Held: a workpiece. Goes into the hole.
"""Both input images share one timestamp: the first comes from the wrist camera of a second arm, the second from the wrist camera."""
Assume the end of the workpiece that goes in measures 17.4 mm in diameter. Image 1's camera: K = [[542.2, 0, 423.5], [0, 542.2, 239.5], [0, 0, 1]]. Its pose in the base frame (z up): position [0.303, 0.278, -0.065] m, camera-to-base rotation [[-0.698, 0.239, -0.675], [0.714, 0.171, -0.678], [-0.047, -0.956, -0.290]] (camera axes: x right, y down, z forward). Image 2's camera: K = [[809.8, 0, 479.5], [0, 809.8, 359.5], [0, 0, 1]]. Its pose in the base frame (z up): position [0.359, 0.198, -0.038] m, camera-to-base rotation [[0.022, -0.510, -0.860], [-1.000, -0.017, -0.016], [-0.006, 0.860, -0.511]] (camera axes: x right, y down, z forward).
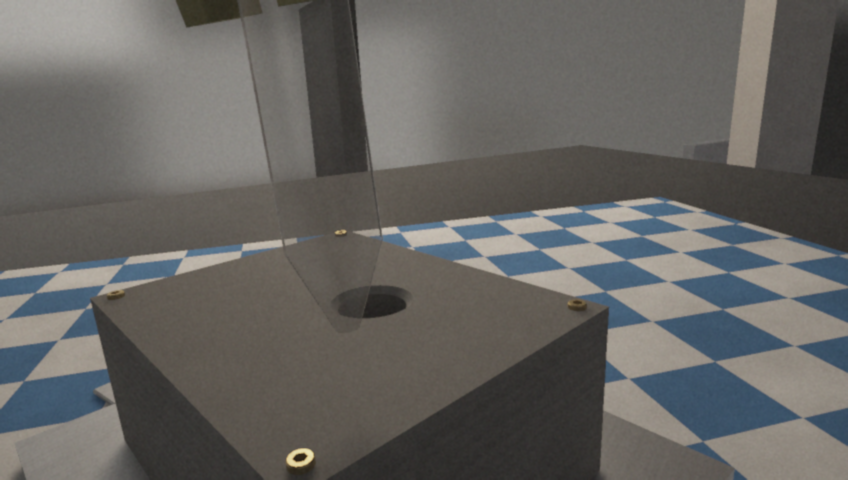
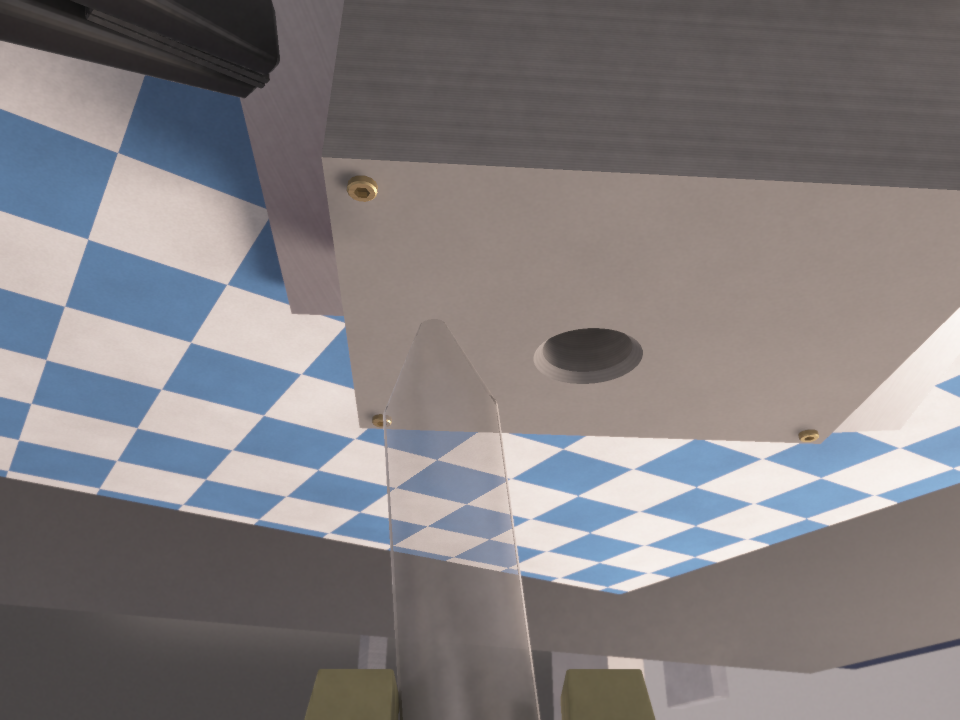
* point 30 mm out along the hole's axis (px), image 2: [598, 499]
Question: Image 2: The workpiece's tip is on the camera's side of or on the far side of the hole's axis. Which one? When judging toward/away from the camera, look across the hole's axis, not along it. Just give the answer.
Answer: camera's side
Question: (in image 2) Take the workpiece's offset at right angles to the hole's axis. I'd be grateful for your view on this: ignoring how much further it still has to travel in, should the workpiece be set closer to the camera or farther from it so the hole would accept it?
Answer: farther
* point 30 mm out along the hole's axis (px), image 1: [362, 188]
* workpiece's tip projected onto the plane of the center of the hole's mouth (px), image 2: [435, 263]
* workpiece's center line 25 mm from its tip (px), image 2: [446, 471]
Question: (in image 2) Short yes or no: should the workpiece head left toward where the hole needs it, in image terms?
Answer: No
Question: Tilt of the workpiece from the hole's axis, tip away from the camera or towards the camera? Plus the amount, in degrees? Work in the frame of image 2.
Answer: 1° towards
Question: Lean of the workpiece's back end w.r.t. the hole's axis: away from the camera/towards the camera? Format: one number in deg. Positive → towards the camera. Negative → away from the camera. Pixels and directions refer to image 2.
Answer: -1
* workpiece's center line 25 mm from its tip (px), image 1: [325, 193]
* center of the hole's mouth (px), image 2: [587, 357]
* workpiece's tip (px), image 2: [432, 326]
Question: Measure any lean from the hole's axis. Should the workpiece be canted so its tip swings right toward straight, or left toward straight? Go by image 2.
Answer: Right
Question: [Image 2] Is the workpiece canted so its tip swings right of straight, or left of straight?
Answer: Left
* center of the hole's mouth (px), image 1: [372, 300]
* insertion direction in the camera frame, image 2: [0.01, -0.86, 0.51]
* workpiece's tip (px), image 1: [347, 328]
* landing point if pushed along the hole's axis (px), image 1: [353, 389]
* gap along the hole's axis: 12.7 mm
